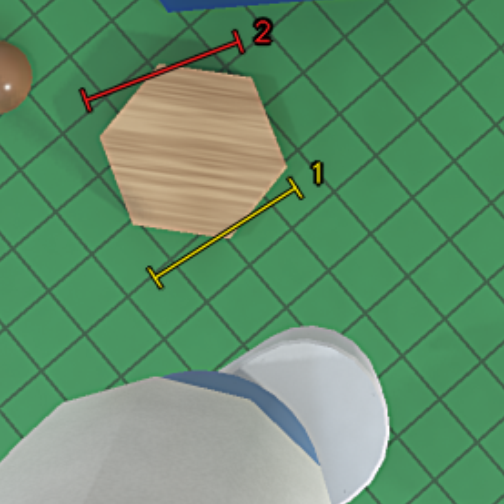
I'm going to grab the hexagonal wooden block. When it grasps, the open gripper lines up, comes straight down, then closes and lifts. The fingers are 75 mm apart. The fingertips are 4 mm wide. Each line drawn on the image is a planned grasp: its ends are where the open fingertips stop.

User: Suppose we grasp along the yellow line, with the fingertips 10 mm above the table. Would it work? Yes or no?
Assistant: No
